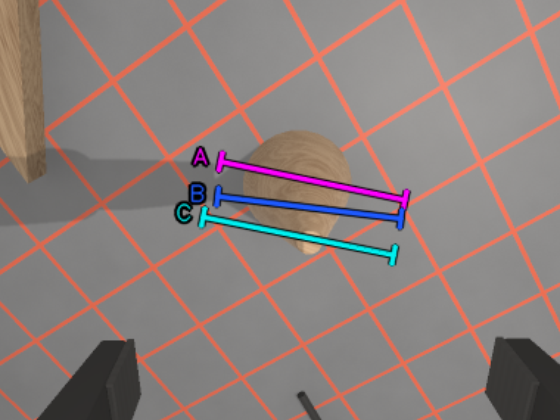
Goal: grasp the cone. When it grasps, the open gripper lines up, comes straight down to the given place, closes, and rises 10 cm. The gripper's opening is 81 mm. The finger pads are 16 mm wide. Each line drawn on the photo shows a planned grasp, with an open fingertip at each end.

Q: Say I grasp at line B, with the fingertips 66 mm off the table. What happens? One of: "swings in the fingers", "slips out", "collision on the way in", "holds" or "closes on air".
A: holds
